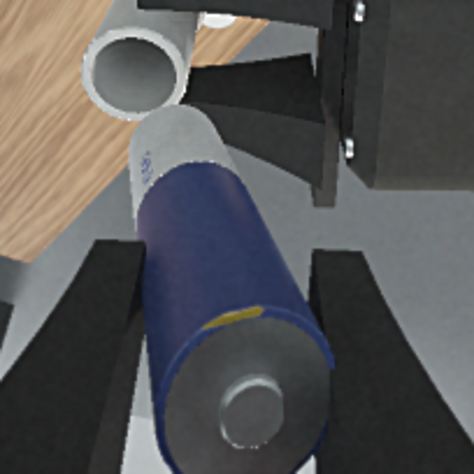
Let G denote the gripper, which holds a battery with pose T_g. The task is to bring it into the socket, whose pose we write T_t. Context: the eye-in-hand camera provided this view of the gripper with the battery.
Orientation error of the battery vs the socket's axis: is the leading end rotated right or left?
Left

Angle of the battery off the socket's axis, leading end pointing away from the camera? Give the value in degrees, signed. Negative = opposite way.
20

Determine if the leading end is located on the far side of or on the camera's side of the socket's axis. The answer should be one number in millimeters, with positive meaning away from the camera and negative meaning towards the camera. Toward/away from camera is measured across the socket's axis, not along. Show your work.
Leading end at [174, 149], socket at [133, 76]
Gap along the axis ≈ 14.0 mm
Pushed straight in, it lands at [182, 107]
Its miss has a component of 19.5 px away from the camera
Scale that way ≈ 3.9 px/mm
Offset = 19.5 / 3.9 = 5.0 mm
Final answer: 5.0

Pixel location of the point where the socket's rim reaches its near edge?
[143, 38]

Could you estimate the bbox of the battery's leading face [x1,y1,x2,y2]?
[128, 103, 218, 194]

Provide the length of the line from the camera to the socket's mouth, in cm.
13.8 cm

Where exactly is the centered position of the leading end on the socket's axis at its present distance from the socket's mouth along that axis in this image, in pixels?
[120, 114]
